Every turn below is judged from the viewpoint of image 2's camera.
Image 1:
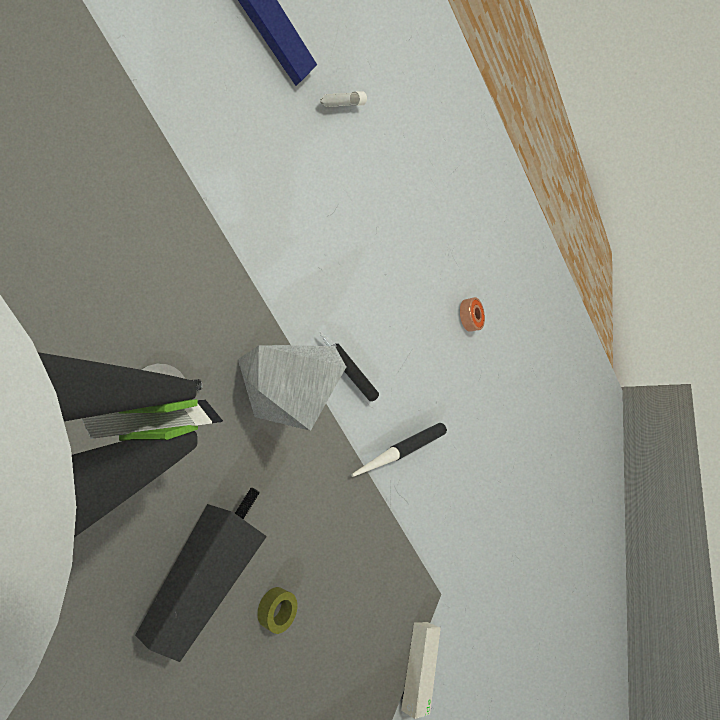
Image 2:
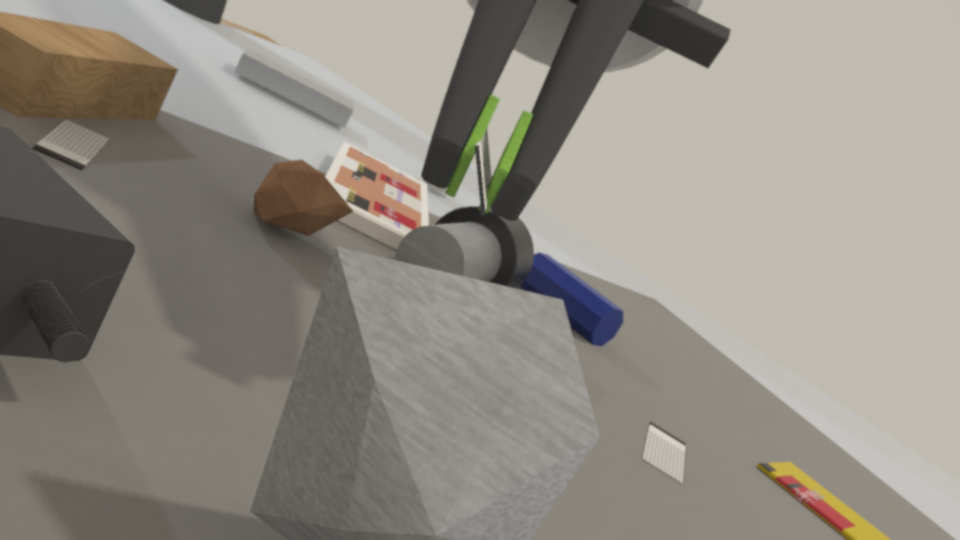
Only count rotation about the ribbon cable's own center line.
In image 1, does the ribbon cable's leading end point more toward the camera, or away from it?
away
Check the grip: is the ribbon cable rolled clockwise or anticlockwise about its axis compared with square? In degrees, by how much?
anticlockwise, 30°
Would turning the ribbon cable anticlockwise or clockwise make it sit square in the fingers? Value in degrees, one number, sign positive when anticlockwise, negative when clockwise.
-30
